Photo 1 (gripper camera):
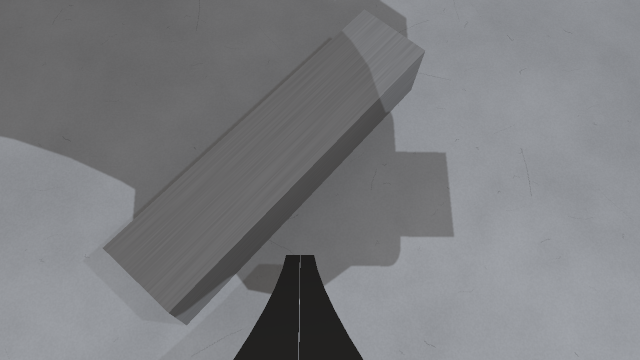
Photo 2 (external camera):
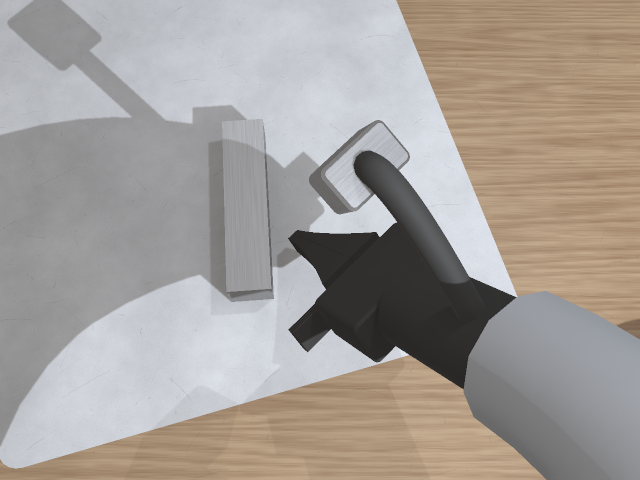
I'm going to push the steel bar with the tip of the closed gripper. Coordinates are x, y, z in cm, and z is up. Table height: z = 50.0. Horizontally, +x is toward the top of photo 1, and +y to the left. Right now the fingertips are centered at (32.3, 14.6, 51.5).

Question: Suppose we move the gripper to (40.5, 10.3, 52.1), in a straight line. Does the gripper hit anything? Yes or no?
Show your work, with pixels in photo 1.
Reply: Path of the gripper's tip: (299, 270) to (407, 69)
Height above the table: 1.5 cm to 2.1 cm
After 5.9 cm, a finger hits the steel bar at (361, 118).
Answer: Yes
